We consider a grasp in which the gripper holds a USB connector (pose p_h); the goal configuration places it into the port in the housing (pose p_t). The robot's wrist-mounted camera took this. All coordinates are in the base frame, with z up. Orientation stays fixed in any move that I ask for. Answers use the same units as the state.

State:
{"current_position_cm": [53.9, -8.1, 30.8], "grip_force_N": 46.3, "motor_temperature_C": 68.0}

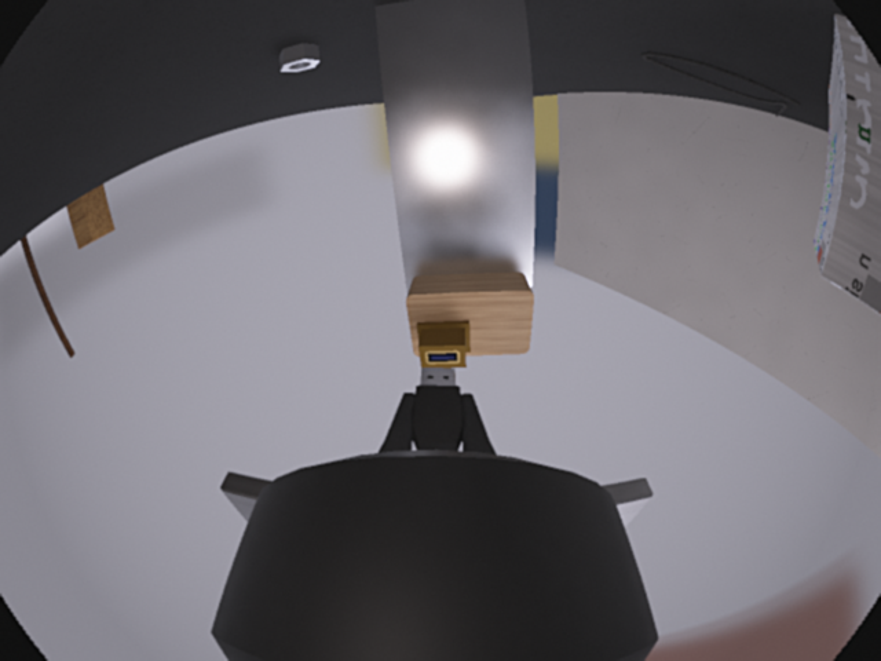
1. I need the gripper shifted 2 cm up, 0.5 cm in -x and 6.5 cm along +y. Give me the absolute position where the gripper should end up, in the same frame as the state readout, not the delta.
[53.4, -1.6, 32.8]
